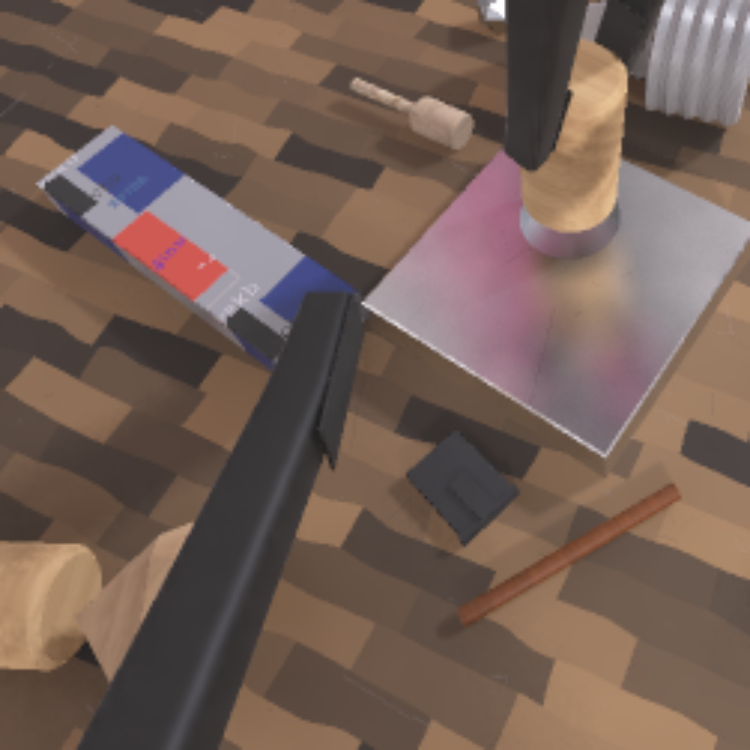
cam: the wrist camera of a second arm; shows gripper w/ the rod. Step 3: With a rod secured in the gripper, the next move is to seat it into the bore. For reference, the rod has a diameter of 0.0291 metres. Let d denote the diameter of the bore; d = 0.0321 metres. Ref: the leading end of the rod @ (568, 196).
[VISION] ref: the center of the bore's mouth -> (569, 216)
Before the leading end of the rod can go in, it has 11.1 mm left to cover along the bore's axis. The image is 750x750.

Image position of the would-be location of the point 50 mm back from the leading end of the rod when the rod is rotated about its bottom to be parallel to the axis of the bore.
(562, 82)
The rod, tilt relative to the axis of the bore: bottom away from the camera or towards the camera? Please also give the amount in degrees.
Away, 1°
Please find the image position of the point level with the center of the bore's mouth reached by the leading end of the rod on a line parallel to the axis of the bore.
(570, 217)
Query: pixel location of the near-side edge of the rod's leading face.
(570, 230)
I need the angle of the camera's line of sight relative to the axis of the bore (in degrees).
35°
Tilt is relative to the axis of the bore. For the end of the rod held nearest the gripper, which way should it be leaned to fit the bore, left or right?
left
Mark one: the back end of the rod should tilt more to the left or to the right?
left
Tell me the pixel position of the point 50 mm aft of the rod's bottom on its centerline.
(571, 84)
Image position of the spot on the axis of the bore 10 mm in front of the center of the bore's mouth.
(568, 198)
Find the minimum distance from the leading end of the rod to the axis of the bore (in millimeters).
0 mm
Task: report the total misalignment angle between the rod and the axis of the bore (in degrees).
3°
